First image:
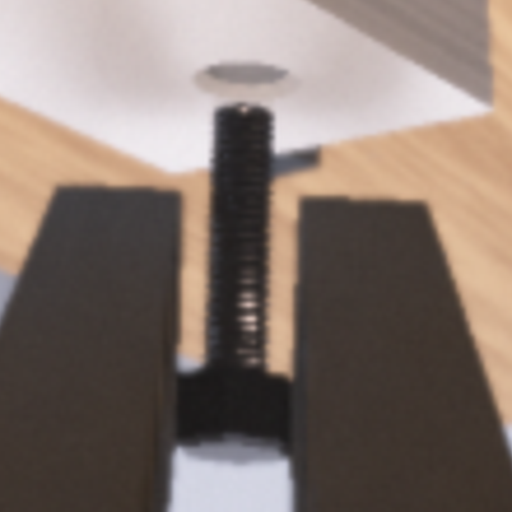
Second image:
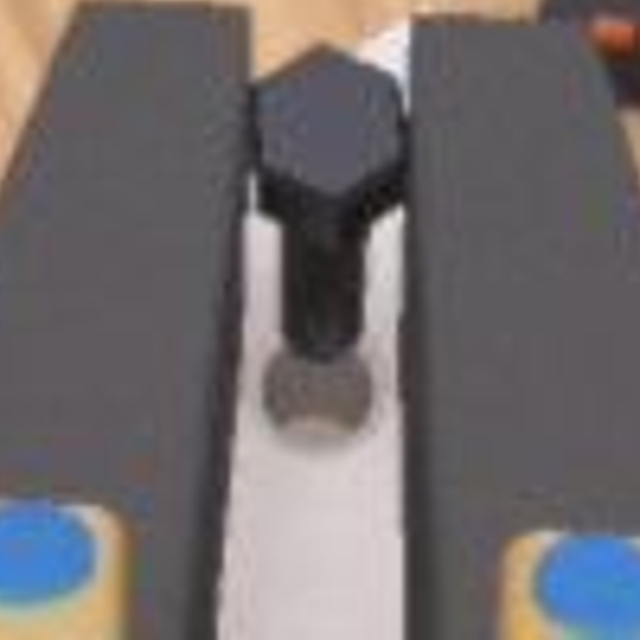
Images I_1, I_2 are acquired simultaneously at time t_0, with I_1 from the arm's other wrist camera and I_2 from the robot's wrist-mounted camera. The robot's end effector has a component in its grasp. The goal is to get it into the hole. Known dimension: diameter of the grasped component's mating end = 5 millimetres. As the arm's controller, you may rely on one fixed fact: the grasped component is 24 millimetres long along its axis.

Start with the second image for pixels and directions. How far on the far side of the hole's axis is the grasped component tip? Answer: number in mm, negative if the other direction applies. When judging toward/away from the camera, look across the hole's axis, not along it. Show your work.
The second image: leading end at (321, 320), hole at (317, 383)
The first image: leading end at (243, 113), hole at (246, 81)
Let g be the gap along the axis, d the offset away from the second image's camera, and s the offset to the right in the second image
s ≈ 0.1 mm
In the second image it looks 3.1 mm out along the axis: 0.36 g + 0.93 d = 3.1
In the first image it looks 2.3 mm out along the axis: 0.94 g + 0.34 d = 2.3
Solving: g = 1.4 mm, d = 2.8 mm
Answer: +2.8
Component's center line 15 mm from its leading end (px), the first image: (236, 319)
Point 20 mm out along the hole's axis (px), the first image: (237, 363)
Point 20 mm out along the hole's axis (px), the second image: (322, 222)
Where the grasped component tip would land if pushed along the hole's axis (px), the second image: (321, 332)
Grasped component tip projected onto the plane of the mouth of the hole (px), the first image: (244, 94)

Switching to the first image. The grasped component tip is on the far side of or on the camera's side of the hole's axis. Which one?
Far side

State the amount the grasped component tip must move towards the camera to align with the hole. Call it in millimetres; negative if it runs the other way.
+2.8
